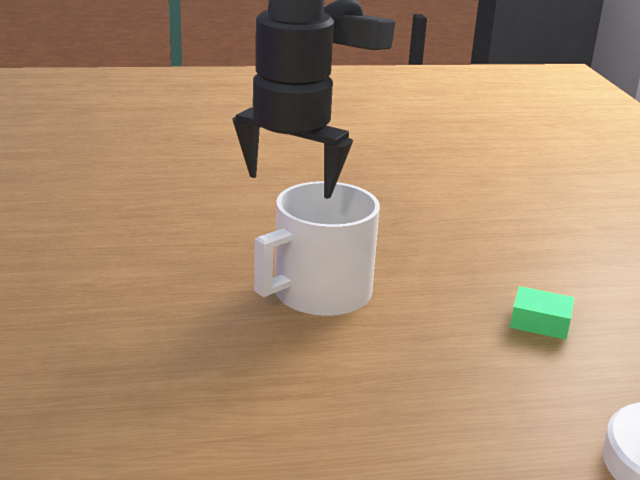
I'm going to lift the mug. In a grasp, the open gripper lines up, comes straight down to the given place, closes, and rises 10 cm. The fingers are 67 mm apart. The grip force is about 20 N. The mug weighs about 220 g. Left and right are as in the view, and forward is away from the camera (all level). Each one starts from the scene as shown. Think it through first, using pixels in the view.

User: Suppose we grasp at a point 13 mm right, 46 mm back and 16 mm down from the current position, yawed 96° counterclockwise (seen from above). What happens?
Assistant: Open fingertips: [285, 248] and [319, 213]
Their height above the table: 68 mm
Way in: clear.
The fingers overlap it by 13 mm from their tips.
Width at the pads: 4 mm
Once gripped, the pads press on it head-on.
Weight: about 220 g
Center of mass: [320, 256], 34 mm horizontally from the middle of where it's gripped
The pads can hold that.
Answer: It's held firmly, and lifts cleanly.

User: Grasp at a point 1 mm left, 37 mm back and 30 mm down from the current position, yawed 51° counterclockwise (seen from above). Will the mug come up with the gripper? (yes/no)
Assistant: Open fingertips: [246, 246] and [323, 234]
Their height above the table: 54 mm
Way in: clear.
The fingers overlap it by 28 mm from their tips.
Width at the pads: 3 mm
Once gripped, the pads press on it head-on.
Weight: about 220 g
Center of mass: [320, 256], 34 mm horizontally from the middle of where it's gripped
The pads can hold that.
Answer: yes

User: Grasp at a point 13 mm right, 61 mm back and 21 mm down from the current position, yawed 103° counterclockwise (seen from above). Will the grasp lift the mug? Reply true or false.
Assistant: Open fingertips: [289, 264] and [315, 226]
Their height above the table: 64 mm
Way in: clear.
The fingers overlap it by 18 mm from their tips.
Width at the pads: 3 mm
Once gripped, the pads press on it head-on.
Weight: about 220 g
Center of mass: [320, 256], 35 mm horizontally from the middle of where it's gripped
The pads can hold that.
Answer: true
